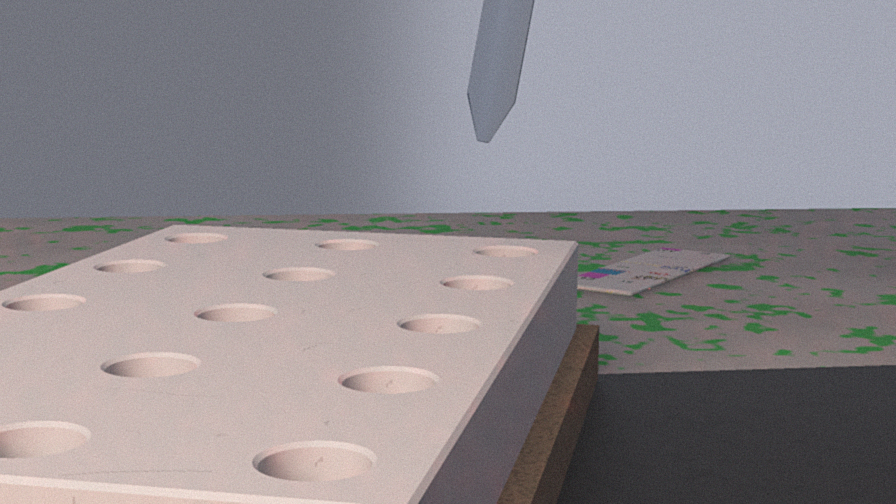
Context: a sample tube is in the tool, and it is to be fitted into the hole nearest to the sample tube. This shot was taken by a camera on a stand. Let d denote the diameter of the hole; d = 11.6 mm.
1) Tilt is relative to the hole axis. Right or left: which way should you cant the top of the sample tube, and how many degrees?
Left, 10 degrees

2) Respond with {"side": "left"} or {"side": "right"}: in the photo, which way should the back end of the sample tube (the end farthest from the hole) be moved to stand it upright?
{"side": "left"}

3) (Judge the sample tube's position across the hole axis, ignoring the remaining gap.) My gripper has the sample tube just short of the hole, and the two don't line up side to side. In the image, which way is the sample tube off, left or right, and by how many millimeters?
Right, 0.7 mm

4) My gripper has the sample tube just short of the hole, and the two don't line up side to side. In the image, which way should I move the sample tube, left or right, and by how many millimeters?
Left, 0.7 mm

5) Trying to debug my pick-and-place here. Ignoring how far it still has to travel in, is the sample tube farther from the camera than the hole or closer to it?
Farther

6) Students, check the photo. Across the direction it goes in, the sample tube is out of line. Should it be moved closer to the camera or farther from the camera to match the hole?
Closer

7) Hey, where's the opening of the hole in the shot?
(476, 282)

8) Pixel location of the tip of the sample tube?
(483, 141)

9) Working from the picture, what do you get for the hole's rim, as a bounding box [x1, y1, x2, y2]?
[442, 275, 511, 289]

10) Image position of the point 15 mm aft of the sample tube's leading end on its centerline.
(499, 53)

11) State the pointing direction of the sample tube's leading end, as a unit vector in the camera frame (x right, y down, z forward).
[-0.18, 0.97, 0.14]

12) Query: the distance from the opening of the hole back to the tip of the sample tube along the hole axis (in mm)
23.3

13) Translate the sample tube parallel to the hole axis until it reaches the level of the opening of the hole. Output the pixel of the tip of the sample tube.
(481, 277)

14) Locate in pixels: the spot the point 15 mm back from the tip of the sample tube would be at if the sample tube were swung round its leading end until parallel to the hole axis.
(484, 51)
